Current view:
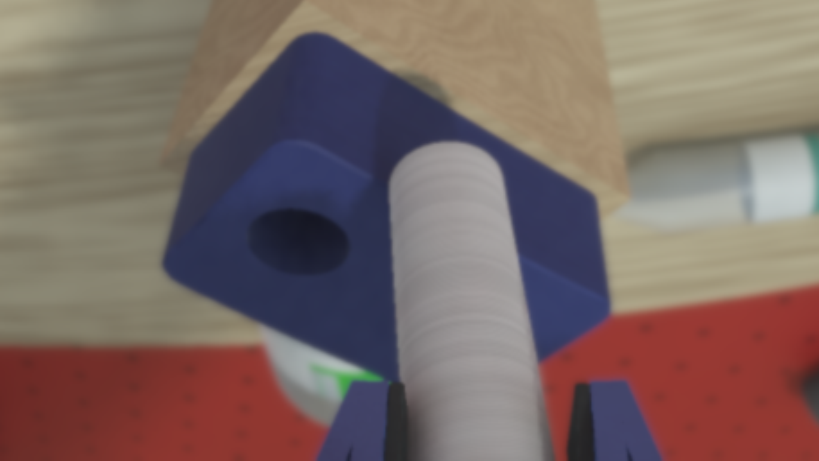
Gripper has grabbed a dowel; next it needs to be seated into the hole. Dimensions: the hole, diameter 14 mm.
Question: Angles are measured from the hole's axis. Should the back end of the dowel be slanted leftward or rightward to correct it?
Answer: It should be slanted leftward.
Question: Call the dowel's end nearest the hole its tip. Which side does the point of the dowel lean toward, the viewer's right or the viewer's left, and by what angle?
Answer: The viewer's left, 4°
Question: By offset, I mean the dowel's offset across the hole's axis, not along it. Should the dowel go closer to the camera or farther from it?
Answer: Farther
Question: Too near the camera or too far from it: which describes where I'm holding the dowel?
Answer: Too near the camera.
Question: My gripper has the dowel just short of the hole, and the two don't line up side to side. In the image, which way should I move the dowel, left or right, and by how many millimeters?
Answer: Left, 18.1 mm
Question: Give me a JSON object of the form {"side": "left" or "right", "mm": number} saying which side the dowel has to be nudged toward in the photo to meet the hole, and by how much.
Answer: {"side": "left", "mm": 18.1}
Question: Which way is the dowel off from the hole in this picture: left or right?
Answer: right
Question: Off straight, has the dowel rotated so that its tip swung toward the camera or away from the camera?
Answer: Away from the camera
